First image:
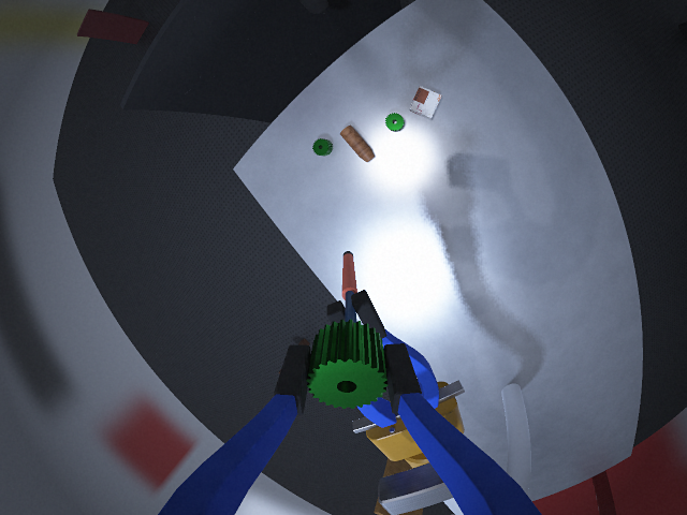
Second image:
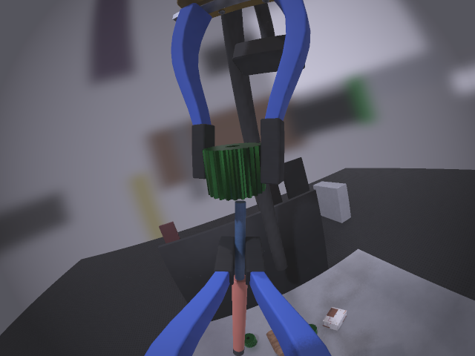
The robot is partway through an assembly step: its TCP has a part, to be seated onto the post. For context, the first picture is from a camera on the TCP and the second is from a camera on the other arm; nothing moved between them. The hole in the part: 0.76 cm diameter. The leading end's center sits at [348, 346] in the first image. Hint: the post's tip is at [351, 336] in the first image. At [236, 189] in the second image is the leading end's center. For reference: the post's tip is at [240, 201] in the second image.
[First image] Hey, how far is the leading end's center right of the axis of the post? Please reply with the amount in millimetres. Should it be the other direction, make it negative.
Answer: -1.7
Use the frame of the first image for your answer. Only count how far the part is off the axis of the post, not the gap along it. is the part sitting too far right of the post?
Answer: no
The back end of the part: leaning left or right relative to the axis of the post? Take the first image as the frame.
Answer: Left
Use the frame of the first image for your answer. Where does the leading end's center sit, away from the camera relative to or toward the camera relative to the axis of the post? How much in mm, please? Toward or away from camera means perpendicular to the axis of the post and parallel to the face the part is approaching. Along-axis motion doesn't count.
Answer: Away, 0.9 mm
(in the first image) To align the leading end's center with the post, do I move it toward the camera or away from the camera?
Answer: Toward
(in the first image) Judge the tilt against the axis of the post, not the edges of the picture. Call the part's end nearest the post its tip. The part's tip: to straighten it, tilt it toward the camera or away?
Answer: Away, by 9°.
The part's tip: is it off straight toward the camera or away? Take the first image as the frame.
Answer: Toward, by 9°.
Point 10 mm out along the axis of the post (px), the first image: [352, 348]
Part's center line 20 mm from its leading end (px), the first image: [346, 380]
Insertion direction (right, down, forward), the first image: [0.01, -0.25, 0.97]
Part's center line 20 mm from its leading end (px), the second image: [233, 152]
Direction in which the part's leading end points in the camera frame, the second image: [0.09, 0.96, 0.27]
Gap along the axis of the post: 7.0 mm
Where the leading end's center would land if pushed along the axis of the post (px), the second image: [236, 201]
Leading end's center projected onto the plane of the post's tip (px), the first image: [347, 338]
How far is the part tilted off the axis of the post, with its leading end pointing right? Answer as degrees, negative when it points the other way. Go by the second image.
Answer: 5
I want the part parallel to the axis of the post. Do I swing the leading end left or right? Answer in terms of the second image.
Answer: Left
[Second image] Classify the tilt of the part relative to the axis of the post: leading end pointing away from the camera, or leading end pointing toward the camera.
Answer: Away
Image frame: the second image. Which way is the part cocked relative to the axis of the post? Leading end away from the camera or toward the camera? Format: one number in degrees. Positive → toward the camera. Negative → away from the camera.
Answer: -8
